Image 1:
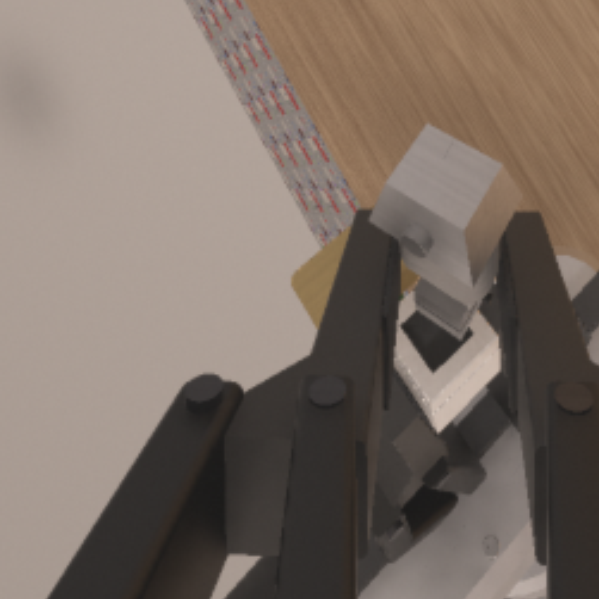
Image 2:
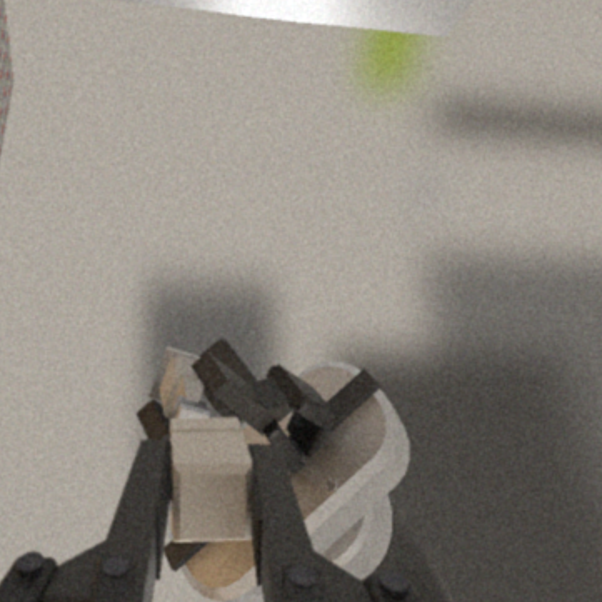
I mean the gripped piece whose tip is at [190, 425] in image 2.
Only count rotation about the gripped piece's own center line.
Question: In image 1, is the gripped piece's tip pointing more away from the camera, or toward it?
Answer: Away
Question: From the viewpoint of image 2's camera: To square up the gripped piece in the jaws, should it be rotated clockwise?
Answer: Yes
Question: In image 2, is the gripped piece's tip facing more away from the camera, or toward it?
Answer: Toward
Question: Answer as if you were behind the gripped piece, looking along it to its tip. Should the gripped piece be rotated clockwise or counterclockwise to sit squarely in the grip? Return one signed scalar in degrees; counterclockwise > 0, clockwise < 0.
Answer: 32
